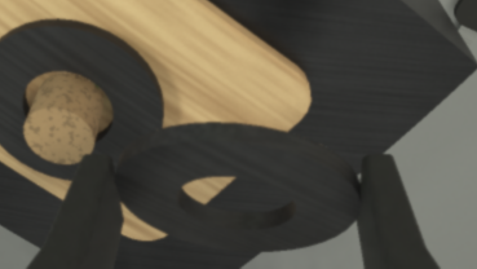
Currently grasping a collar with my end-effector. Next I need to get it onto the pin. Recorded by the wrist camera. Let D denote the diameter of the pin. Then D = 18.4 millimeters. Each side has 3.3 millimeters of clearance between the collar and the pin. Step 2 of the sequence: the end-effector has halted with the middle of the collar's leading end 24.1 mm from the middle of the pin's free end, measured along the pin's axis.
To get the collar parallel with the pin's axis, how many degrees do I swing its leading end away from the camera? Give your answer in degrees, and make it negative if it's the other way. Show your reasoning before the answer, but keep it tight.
If it were straight, the collar would be seen about 43° from end-on
It's seen about 62° from end-on
Its tail end leans 62 - 43 = 19° farther from the camera, so its leading end points closer to the camera
Answer: 19

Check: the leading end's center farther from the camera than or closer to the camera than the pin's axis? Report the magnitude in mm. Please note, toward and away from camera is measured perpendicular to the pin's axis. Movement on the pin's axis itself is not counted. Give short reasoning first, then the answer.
Leading end at (238, 187), pin at (58, 136)
Gap along the axis ≈ 24.1 mm
Pushed straight on, it lands at (236, 120)
Its miss has a component of 47.6 px closer to the camera
Scale that way ≈ 3.12 px/mm
Offset = 47.6 / 3.12 = 15.3 mm
Answer: closer, 15.3 mm

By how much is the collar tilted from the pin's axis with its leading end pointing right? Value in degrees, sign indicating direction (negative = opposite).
3
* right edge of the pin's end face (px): (93, 144)
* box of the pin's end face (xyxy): [24, 108, 93, 164]
